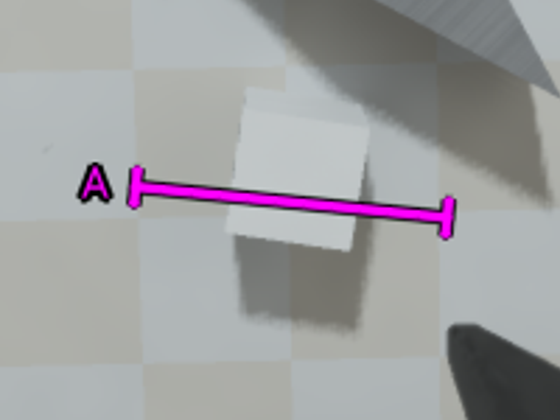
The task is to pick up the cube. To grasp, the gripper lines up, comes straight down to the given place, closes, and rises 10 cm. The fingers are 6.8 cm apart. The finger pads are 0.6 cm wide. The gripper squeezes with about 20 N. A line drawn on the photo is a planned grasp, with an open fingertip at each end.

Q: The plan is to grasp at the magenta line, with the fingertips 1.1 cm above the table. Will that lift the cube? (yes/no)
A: yes
